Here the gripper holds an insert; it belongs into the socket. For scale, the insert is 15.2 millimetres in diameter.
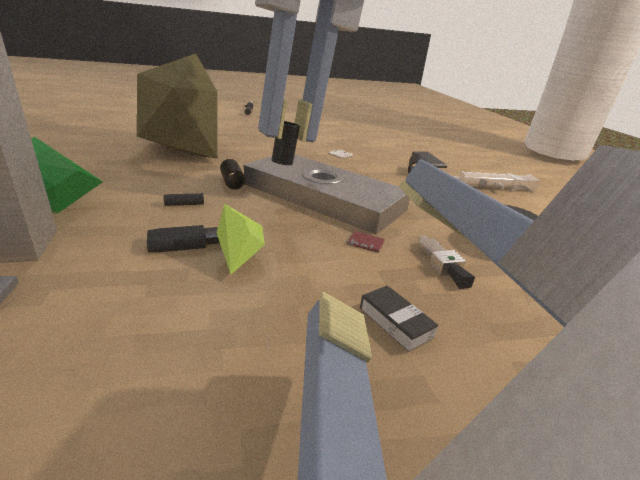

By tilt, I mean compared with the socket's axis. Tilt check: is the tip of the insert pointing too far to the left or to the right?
left

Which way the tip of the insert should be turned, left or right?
It should be turned to the right.

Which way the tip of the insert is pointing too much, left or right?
It points too much to the left.

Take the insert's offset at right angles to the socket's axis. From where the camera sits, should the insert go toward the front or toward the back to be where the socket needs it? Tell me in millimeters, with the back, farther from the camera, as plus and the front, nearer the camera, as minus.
+11 mm

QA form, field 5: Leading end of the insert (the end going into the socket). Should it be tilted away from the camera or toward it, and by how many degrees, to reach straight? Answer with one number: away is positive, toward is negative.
5°

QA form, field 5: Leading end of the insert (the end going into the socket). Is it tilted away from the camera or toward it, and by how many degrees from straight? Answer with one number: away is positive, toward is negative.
-5°

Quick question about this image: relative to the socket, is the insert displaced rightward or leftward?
It's displaced leftward.

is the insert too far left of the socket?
yes
